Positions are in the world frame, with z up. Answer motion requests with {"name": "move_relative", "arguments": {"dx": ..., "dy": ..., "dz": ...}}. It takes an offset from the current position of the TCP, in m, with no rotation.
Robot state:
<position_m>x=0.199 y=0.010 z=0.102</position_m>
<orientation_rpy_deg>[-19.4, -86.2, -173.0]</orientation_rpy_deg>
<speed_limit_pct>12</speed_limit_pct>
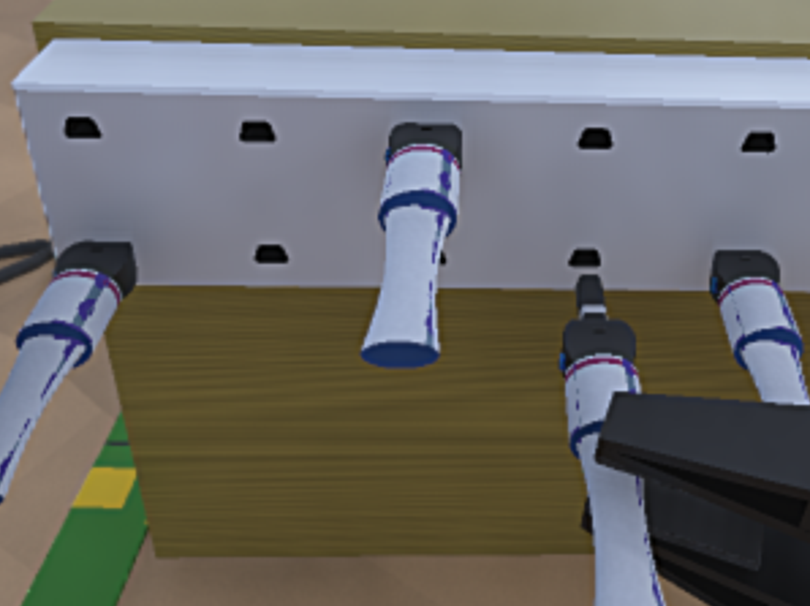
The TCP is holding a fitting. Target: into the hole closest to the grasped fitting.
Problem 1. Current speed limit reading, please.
12%
